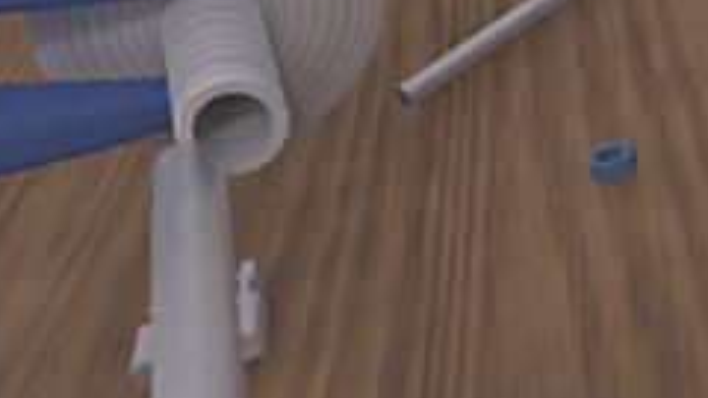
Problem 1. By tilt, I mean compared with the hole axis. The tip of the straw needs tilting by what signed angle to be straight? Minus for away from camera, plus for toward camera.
+8°
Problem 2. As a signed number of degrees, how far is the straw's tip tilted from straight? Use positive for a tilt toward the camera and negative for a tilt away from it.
-8°
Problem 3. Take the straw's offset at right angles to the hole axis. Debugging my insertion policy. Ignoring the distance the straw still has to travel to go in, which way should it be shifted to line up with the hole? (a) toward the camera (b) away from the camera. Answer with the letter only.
a
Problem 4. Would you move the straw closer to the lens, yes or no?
Yes
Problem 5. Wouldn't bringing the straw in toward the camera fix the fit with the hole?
Yes
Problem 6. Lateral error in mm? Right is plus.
-6.9 mm
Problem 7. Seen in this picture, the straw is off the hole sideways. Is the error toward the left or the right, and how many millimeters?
Toward the left, 6.9 mm
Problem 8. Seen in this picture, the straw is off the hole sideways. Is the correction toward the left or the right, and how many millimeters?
Toward the right, 6.9 mm
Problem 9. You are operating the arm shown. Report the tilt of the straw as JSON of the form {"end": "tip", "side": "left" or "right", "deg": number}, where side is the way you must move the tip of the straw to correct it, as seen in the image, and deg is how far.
{"end": "tip", "side": "left", "deg": 2}
